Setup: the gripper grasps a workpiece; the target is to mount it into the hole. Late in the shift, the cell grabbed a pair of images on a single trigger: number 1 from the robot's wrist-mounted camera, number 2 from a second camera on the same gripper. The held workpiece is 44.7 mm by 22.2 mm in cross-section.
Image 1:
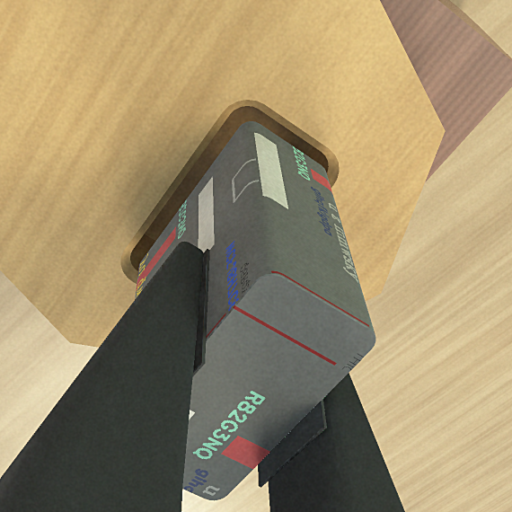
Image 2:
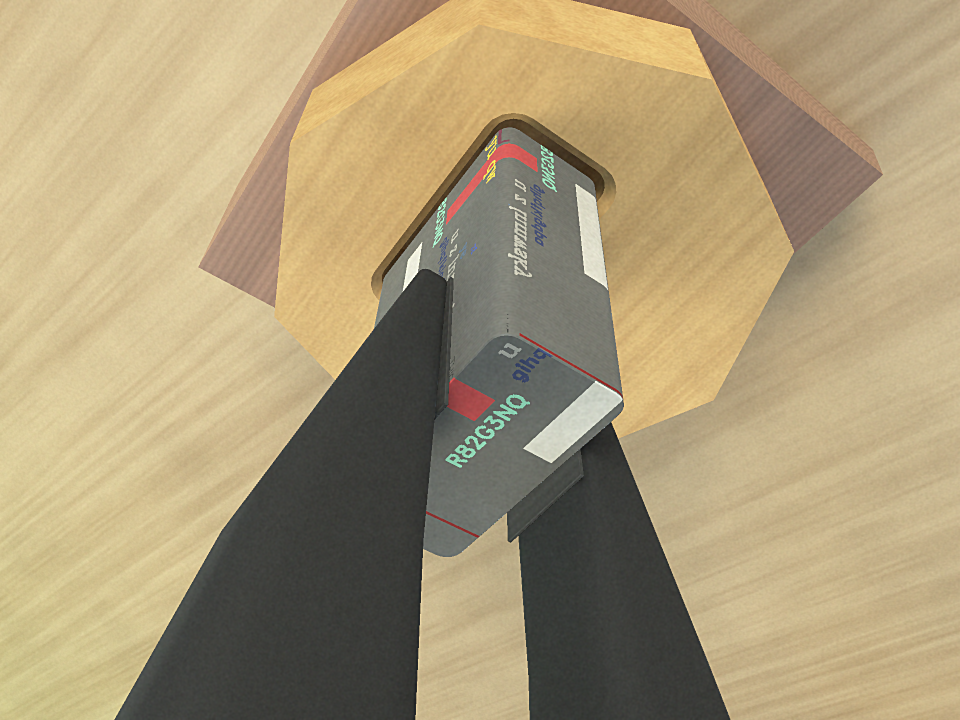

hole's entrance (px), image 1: (226, 218)
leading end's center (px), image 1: (229, 223)
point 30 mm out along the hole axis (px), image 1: (229, 293)
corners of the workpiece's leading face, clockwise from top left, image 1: (247, 115), (332, 172), (214, 315), (134, 270)
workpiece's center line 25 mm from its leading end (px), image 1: (233, 283)
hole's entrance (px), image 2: (488, 241)
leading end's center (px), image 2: (484, 237)
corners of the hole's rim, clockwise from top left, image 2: (508, 114), (615, 187), (471, 344), (372, 289)
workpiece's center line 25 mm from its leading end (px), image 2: (480, 314)
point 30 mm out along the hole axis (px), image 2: (484, 335)
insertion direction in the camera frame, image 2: [0.03, -0.64, 0.76]
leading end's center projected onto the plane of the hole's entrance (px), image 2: (484, 236)
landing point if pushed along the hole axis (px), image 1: (229, 222)
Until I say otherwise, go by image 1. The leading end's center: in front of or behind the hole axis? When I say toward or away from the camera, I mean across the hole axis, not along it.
behind
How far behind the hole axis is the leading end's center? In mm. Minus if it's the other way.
1.0
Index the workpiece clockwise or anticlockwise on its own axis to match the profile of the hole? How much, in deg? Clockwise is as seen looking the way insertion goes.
0.0 degrees
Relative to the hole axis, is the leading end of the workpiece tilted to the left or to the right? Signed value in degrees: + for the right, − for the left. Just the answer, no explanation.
-0.2
